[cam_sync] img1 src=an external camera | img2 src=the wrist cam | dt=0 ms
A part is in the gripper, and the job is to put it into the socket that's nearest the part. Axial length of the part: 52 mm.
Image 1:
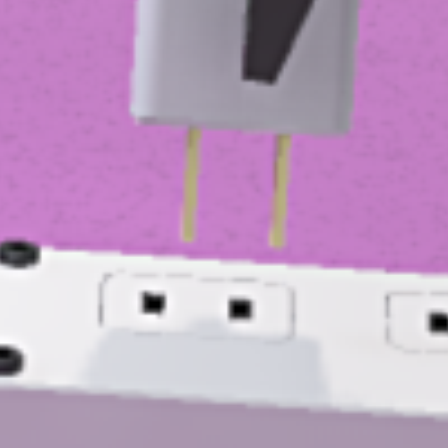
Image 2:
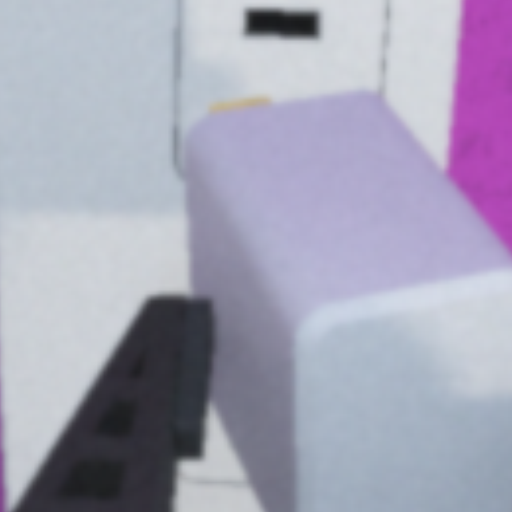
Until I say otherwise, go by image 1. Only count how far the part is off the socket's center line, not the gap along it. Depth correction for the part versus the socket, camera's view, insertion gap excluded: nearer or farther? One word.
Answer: farther

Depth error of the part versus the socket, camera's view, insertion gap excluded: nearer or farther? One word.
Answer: nearer

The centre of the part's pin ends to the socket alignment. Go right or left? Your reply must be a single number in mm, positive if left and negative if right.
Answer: 4.3

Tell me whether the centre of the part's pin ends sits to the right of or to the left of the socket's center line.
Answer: Right

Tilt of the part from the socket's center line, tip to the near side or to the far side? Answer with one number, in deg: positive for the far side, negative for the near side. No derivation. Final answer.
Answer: -19.0

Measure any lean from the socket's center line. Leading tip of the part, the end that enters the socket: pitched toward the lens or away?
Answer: Toward the lens

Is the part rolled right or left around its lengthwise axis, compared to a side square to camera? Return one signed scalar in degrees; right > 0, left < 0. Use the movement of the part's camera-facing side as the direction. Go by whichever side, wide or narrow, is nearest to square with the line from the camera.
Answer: 4.7
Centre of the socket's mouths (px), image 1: (197, 306)
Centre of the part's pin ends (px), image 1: (231, 244)
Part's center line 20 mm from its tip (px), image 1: (240, 104)
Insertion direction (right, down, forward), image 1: [-0.02, 0.94, 0.34]
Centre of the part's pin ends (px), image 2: (239, 160)
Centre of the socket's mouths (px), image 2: (279, 78)
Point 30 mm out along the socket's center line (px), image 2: (270, 213)
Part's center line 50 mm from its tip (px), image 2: (413, 441)
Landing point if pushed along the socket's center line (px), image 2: (244, 111)
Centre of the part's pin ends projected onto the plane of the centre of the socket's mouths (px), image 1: (226, 318)
